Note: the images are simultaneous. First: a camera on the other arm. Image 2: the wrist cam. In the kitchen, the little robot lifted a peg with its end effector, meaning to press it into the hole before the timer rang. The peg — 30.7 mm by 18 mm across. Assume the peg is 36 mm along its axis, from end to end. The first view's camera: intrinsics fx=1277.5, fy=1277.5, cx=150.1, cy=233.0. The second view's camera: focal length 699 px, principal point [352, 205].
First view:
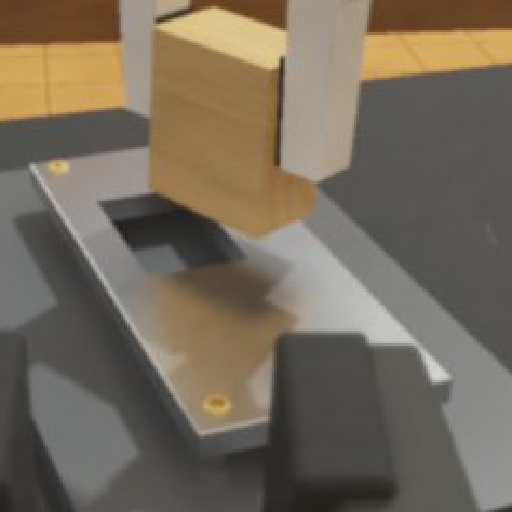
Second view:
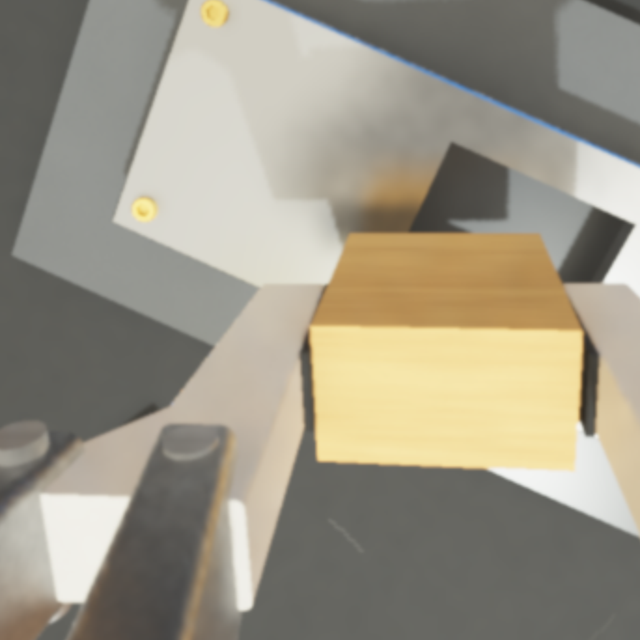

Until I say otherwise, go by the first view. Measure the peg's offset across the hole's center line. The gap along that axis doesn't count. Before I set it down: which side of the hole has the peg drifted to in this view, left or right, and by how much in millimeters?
Right, 13 millimeters
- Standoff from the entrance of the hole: 10 mm
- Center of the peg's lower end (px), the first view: [229, 200]
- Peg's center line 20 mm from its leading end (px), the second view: [443, 337]
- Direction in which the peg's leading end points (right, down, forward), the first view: [-0.03, 0.88, 0.48]
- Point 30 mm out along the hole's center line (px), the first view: [171, 101]
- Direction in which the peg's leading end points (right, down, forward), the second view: [0.12, -0.26, 0.96]
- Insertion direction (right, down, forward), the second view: [0.11, -0.24, 0.96]
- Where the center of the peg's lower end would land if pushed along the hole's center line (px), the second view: [442, 265]
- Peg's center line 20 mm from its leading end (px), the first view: [235, 112]
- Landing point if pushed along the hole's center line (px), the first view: [228, 241]
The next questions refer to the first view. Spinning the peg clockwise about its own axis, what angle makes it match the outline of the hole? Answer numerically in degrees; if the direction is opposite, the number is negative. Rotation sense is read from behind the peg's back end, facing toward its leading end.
25
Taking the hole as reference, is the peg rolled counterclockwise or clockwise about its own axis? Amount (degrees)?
25° counterclockwise
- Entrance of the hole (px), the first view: [169, 229]
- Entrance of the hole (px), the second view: [514, 239]
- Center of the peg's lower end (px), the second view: [443, 284]
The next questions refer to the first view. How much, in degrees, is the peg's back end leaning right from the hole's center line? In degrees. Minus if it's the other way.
1
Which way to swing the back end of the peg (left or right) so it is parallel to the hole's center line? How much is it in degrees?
1° left
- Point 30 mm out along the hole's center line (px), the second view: [539, 302]
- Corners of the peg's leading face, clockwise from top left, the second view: [349, 232], [539, 233], [536, 336], [353, 332]
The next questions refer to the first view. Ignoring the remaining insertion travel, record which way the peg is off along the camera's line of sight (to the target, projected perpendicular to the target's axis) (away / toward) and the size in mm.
Toward, 5 mm
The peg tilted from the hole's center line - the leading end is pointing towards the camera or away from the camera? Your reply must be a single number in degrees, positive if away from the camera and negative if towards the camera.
0
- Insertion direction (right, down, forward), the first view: [0.00, 0.87, 0.49]
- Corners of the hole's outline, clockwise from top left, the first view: [96, 201], [188, 186], [249, 258], [148, 276]
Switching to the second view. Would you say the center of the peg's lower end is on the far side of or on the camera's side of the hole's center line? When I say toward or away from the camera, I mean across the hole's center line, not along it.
Far side
